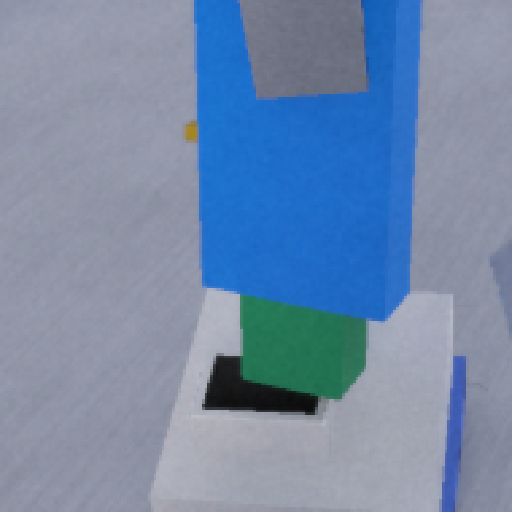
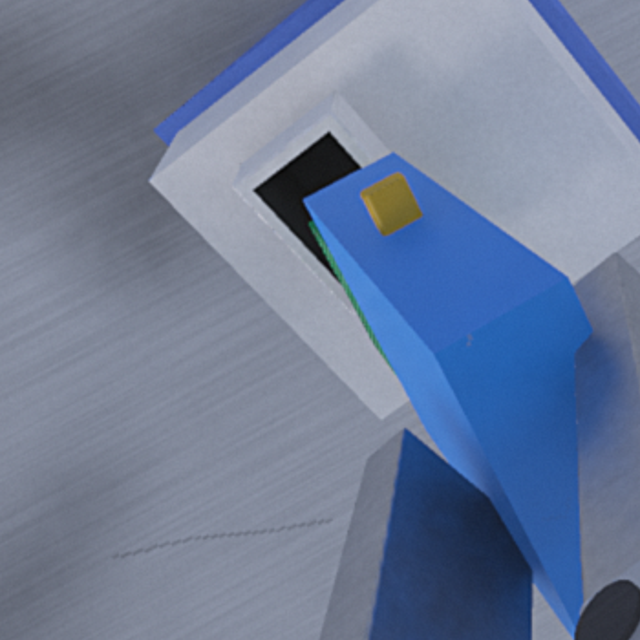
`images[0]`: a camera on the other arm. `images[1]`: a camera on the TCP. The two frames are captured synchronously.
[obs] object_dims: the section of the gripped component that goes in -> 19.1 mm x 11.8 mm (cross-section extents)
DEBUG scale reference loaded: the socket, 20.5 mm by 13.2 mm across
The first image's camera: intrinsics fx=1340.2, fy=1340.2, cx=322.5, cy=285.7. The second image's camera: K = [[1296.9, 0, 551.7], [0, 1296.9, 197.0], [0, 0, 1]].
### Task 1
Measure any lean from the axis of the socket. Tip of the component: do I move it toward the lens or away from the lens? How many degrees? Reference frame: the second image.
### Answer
Toward the lens, 12°

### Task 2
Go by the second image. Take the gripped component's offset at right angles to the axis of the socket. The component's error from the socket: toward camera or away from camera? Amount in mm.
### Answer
Away from camera, 4.6 mm.

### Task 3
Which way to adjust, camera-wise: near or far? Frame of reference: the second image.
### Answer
Near.

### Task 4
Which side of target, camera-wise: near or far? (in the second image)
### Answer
Far.

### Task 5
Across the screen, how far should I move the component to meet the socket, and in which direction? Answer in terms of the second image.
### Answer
5.7 mm to the left

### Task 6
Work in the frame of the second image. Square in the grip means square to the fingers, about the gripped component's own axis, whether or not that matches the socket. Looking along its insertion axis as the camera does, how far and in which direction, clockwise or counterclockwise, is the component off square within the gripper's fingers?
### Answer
It's 22° clockwise off square in the fingers.

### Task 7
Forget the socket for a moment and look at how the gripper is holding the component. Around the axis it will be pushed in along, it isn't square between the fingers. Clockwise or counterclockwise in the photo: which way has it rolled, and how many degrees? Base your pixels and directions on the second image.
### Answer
clockwise, 22 degrees

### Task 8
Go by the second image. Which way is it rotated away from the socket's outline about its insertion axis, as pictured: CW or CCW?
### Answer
CW

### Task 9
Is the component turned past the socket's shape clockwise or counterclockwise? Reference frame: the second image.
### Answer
clockwise

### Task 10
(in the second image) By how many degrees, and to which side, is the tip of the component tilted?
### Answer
14° to the left

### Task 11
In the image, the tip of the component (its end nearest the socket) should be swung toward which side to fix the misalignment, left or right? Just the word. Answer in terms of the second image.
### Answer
right

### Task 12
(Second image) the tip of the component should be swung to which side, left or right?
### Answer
right
